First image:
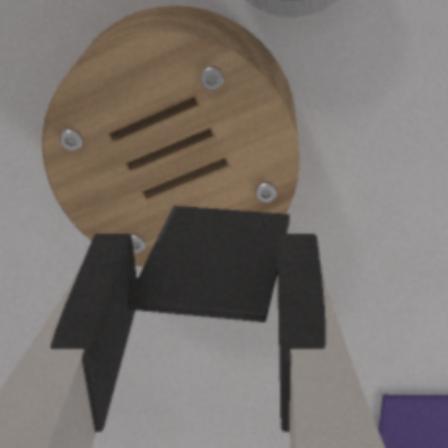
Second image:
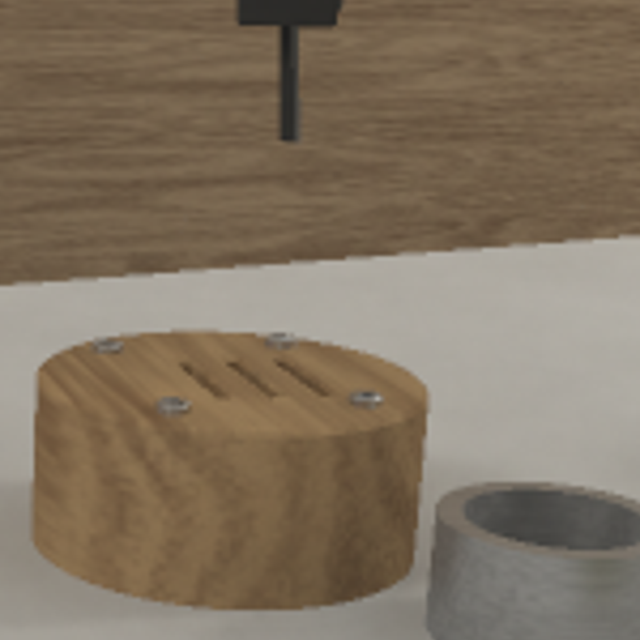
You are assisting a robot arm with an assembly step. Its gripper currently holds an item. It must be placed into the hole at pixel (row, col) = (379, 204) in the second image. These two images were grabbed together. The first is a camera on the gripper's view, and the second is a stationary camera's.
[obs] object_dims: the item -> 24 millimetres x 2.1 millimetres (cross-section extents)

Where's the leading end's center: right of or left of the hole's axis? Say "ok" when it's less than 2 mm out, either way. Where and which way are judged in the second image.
Right
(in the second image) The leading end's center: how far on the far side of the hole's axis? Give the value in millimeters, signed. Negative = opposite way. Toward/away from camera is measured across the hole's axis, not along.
-15.1
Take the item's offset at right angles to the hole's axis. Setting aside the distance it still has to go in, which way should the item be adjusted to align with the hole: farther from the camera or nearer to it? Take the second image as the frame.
Farther
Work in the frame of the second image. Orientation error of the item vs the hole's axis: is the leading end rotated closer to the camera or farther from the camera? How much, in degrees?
9 degrees closer
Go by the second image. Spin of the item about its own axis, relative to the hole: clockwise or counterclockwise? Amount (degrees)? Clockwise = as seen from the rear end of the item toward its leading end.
23 degrees clockwise
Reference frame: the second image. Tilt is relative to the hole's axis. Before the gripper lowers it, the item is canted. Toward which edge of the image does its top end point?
Left
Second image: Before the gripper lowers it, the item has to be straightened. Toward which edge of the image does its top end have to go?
Right
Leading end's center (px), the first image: [231, 213]
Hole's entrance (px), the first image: [184, 179]
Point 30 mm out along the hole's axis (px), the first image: [172, 234]
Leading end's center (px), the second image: [290, 141]
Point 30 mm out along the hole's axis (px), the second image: [214, 205]
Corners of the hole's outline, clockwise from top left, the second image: [176, 361], [189, 361], [235, 398], [220, 398]
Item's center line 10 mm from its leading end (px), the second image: [289, 76]
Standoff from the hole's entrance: 43.2 mm
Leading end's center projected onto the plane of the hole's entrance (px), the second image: [271, 407]
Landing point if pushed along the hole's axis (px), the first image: [238, 135]
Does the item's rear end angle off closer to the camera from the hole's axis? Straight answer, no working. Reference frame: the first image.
No
